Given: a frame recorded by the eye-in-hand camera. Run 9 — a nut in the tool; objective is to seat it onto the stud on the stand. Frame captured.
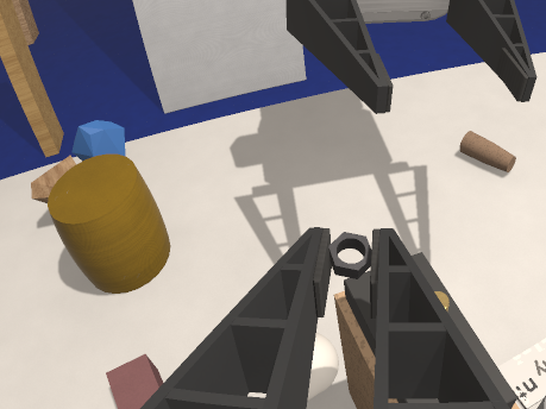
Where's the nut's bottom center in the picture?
[350, 260]
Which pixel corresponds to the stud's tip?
[437, 300]
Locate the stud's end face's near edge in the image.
[437, 310]
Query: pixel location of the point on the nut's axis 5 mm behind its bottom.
[351, 250]
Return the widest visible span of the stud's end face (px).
25 px
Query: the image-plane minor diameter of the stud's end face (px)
20 px
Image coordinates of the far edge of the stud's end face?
[436, 290]
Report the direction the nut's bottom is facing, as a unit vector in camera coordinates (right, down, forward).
[-0.10, 0.60, 0.79]
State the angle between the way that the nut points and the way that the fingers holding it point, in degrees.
65.7°
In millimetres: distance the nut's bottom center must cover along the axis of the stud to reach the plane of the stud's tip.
1.2 mm
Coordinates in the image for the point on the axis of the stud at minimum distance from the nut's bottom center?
[437, 297]
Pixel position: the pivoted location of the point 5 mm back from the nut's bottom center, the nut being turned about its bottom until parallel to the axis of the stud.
[348, 247]
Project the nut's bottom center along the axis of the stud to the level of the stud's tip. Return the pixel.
[350, 263]
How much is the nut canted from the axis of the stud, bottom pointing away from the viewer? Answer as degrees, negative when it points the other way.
+9.9
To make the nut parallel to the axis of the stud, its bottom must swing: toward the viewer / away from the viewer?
toward
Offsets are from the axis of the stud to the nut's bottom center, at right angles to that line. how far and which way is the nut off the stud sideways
21.0 mm left
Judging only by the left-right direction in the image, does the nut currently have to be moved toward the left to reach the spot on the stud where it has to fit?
No
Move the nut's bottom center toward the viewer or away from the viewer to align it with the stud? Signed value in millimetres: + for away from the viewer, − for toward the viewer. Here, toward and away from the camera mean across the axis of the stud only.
-10.8
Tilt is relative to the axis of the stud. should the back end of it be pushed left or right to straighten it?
left
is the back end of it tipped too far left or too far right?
right
